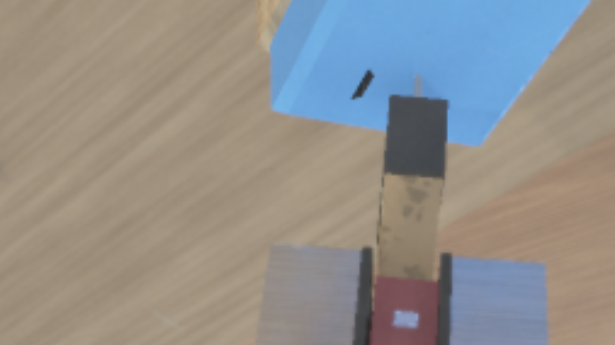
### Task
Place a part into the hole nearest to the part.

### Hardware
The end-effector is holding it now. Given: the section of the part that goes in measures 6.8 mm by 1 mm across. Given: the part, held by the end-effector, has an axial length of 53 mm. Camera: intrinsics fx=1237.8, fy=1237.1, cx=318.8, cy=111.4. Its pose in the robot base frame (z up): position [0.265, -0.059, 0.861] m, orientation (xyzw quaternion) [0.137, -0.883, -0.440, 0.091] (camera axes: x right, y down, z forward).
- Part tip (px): (417, 89)
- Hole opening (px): (363, 85)
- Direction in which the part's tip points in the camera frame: [0.10, -0.72, 0.69]
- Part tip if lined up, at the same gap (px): (363, 89)
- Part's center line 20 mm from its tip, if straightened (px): (430, 212)

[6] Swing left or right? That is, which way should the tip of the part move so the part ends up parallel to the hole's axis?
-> Left

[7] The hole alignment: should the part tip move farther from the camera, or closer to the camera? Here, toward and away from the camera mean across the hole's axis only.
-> Closer

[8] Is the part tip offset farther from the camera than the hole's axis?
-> Yes

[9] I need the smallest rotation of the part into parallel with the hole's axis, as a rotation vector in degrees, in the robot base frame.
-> [-4, -10, 0]

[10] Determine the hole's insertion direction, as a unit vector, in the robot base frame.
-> [0.00, 0.00, -1.00]

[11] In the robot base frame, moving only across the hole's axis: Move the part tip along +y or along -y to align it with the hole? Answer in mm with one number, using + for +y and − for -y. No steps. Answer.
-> 1.9

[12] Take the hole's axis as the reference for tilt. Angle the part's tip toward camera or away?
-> toward

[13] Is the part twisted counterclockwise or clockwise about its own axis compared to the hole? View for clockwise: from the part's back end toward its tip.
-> Counterclockwise

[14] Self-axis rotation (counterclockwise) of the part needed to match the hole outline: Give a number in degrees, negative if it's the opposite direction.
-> -18

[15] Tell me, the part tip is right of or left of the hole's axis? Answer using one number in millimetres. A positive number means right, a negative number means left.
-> 7.3
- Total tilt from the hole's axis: 11°
